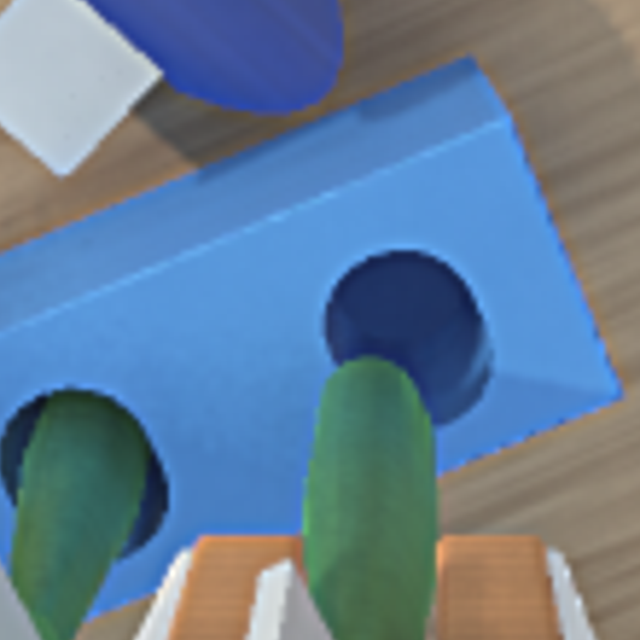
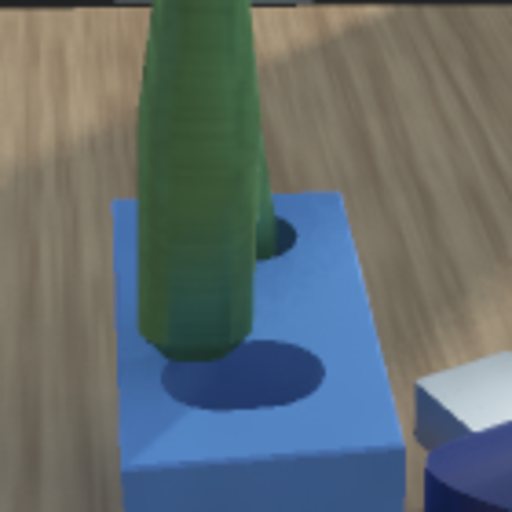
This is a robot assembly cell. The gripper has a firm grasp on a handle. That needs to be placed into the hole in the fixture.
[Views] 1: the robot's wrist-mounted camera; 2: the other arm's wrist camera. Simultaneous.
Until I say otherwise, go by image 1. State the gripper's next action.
Swing the handle's rear end 3° right and 3° away from the camera, pivoting on its leading end. Roll it 2° clockwise, as seen from its rear end. Move the handle 4.9 mm right and 7.9 mm towards the camera. Then slide it straight in.
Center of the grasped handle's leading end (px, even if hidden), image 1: (378, 411)
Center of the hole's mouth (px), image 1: (408, 341)
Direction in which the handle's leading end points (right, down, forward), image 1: [0.00, -0.22, 0.98]
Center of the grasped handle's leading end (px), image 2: (195, 350)
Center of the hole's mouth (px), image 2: (243, 374)
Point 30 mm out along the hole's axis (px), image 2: (237, 192)
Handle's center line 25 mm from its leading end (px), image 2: (198, 197)
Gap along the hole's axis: 0.5 mm
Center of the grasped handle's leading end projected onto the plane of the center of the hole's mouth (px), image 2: (195, 353)
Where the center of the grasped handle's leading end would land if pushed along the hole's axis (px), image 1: (378, 410)
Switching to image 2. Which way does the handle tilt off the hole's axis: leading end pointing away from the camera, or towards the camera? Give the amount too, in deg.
2° towards
